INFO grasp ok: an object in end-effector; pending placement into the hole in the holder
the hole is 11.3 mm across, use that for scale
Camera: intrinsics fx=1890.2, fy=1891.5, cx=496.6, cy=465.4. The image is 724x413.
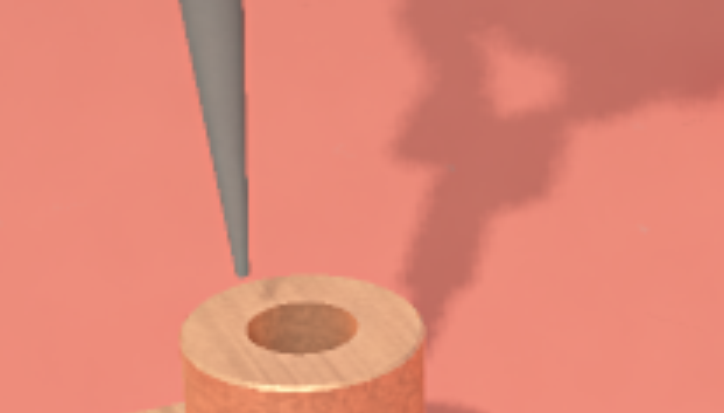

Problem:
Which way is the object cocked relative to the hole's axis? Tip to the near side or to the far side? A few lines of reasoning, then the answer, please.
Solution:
If it were straight, the object would be seen about 64° from end-on
It's seen about 69° from end-on
Its top leans 69 - 64 = 5° to the far side, so its tip points to the near side
Answer: near side
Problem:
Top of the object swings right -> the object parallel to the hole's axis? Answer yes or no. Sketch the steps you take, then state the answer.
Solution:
Tip at (242, 275)
20 mm back along its center line: (220, 76)
If it were straight, that would be at (229, 82)
The difference has a component of 9.7 px left
At about 10.74 px/mm, that's 9.7 / 10.74 = 0.9 mm
Its top leans asin(0.9 / 20) = 3° that way, so its tip points right
Answer: yes
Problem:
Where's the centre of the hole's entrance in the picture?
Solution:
(302, 327)
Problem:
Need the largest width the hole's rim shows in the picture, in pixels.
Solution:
112
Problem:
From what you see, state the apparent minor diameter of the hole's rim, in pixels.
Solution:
52
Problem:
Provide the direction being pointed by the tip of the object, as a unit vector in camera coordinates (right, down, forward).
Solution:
[0.05, 0.89, 0.45]
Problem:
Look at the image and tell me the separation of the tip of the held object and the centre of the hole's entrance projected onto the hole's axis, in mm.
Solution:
6.3
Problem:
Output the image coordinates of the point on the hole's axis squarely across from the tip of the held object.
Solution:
(299, 271)
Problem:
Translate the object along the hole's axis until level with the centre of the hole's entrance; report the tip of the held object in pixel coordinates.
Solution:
(246, 331)
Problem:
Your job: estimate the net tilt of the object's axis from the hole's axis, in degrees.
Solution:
6
